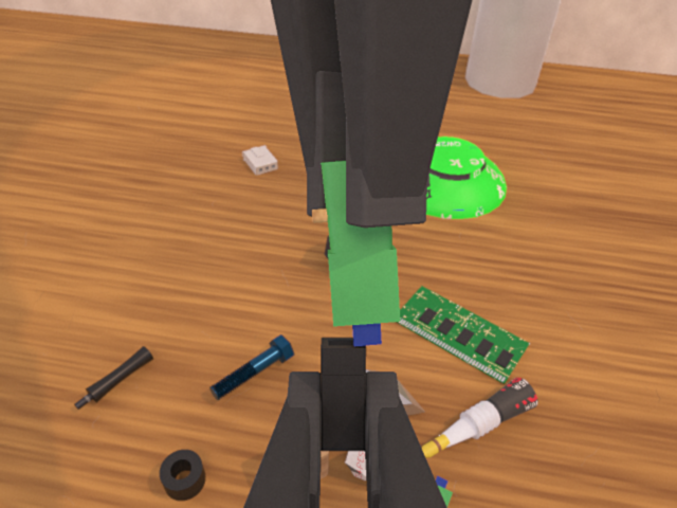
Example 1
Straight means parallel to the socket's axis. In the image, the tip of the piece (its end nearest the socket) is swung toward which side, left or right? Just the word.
right

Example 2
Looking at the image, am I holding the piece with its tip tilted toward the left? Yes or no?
No

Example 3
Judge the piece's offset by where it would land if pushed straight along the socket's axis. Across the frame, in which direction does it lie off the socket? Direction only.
right

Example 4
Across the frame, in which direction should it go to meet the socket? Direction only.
left

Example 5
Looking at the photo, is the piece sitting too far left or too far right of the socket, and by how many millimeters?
Too far right, 5.3 mm

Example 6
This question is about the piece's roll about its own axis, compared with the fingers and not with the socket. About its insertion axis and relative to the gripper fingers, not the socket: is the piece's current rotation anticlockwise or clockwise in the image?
clockwise

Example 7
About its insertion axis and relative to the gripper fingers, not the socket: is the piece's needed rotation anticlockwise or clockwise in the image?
anticlockwise
